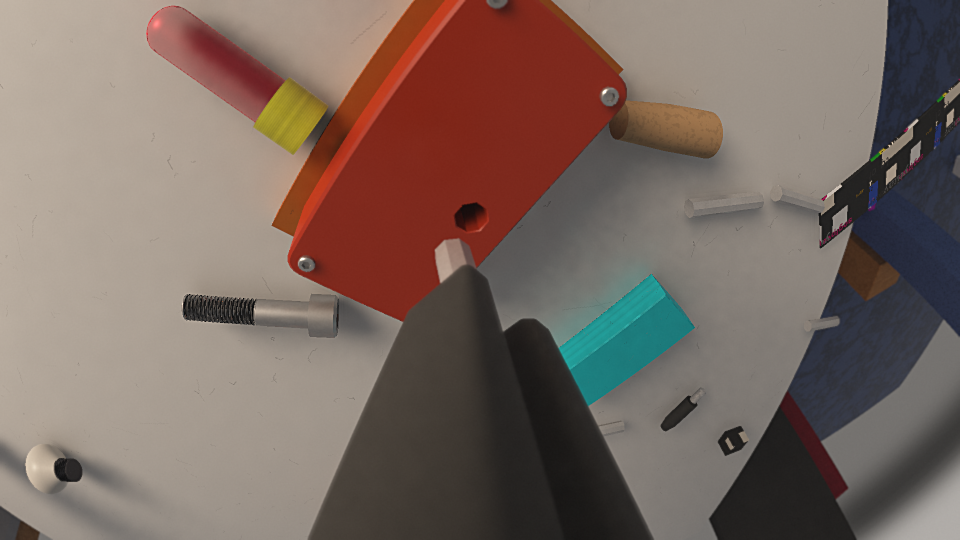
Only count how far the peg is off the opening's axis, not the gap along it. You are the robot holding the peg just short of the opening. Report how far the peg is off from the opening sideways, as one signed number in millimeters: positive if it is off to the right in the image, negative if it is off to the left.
-6 mm

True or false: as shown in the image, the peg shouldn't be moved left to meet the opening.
True

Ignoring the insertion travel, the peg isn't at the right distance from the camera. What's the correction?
Move it farther from the camera.

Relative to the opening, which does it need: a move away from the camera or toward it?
away

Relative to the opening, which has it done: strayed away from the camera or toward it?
toward
